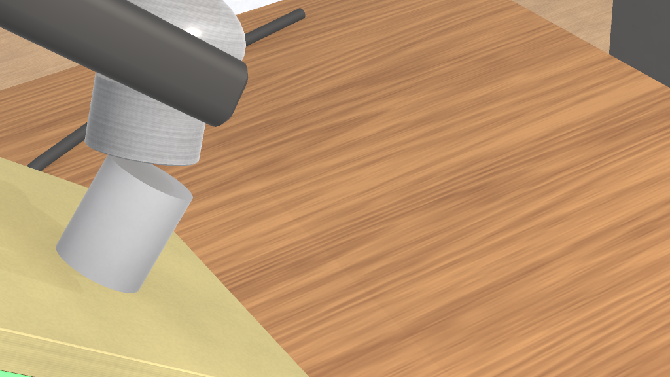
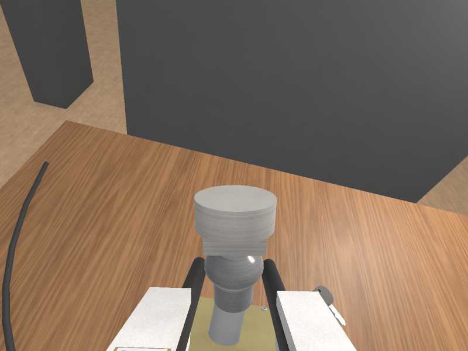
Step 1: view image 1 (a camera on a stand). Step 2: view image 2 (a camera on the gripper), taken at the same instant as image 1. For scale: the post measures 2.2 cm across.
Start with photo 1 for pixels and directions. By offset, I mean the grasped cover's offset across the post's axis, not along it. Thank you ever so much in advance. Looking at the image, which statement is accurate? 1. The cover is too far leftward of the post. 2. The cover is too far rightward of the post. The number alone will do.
1
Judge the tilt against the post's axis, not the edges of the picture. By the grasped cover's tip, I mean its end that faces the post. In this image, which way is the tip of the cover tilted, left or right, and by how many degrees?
Right, 20 degrees
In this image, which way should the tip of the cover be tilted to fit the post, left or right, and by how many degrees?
Left, 20 degrees
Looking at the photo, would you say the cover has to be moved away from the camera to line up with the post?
Yes
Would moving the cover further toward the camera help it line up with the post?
No
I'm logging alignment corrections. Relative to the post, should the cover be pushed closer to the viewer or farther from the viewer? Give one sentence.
It should be pushed farther from the viewer.
